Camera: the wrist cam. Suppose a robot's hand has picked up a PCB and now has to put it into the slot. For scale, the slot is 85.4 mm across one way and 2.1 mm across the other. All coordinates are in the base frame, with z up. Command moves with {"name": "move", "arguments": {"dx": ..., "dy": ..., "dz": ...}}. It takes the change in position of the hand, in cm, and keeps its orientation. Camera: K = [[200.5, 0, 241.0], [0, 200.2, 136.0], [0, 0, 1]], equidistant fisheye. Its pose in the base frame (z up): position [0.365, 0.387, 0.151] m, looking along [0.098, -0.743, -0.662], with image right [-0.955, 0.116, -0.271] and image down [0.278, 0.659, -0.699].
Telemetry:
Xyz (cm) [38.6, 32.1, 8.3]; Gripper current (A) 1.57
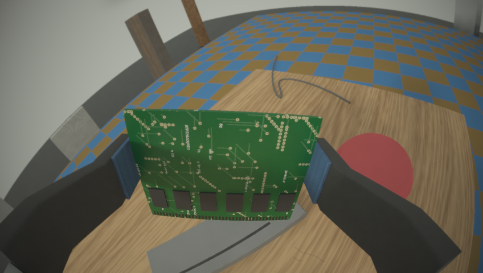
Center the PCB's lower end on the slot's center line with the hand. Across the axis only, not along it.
{"name": "move", "arguments": {"dx": 1.4, "dy": 1.0, "dz": 0.0}}
